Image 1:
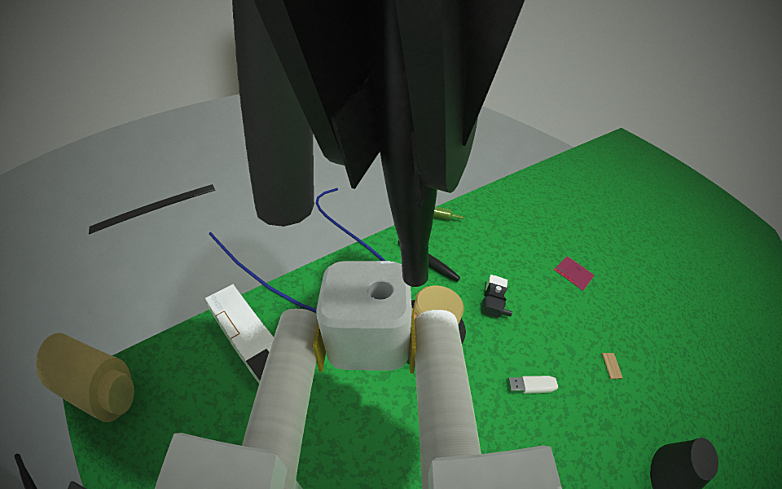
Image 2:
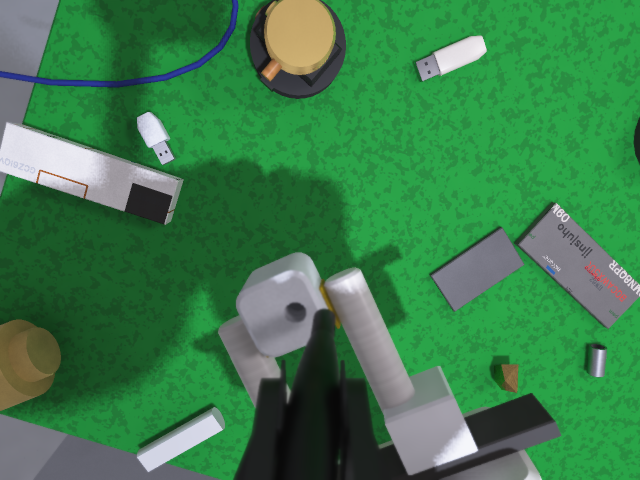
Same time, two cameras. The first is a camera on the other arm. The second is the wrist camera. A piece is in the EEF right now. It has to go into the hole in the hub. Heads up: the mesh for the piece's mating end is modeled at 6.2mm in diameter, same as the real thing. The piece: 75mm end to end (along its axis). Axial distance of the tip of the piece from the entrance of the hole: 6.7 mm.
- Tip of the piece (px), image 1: (415, 277)
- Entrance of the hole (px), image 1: (380, 289)
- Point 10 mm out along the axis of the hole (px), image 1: (379, 260)
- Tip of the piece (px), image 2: (324, 317)
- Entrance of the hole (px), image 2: (295, 312)
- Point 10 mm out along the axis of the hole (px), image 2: (292, 327)
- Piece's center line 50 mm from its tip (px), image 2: (308, 456)
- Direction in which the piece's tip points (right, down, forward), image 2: [0.07, -0.33, 0.94]
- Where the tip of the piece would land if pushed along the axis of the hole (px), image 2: (325, 308)
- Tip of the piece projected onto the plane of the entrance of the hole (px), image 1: (414, 296)
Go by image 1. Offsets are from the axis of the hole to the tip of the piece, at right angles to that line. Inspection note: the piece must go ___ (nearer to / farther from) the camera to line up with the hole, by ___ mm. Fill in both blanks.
Farther from, 2.2 mm
